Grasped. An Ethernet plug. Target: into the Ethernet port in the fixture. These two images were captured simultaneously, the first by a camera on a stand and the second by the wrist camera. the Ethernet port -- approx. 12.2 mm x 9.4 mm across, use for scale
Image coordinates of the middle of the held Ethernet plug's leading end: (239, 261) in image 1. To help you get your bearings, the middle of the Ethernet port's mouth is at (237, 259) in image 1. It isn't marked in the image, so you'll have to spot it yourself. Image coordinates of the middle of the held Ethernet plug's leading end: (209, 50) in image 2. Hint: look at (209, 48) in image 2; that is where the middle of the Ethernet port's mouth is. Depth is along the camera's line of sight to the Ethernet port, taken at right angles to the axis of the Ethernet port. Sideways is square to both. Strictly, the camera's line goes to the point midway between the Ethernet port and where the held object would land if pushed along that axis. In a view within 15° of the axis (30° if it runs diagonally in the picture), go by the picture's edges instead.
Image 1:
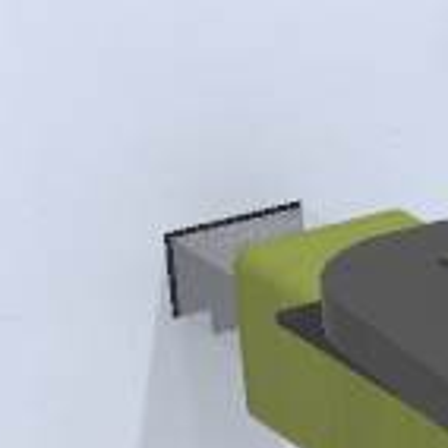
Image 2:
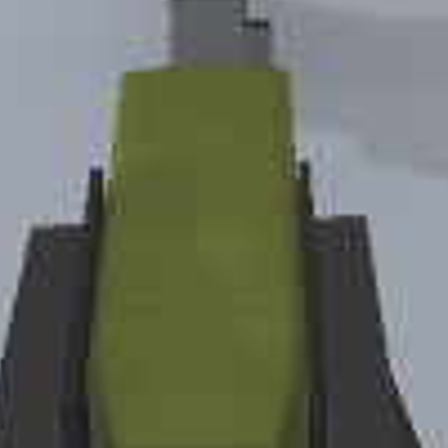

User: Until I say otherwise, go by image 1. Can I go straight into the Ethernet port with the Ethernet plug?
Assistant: Yes. It's lined up and straight, so guide it straight in.
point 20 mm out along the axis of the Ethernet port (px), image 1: (353, 329)
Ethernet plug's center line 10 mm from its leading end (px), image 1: (296, 295)
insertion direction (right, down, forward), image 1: [-0.52, -0.34, 0.79]
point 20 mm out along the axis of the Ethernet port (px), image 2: (206, 172)
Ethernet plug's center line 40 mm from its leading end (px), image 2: (203, 338)
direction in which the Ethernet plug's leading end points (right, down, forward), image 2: [-0.02, -0.37, 0.93]
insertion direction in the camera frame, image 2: [-0.02, -0.37, 0.93]
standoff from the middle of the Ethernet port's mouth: 0 mm
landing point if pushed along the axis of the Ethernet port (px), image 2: (209, 48)
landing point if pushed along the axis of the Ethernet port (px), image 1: (237, 259)
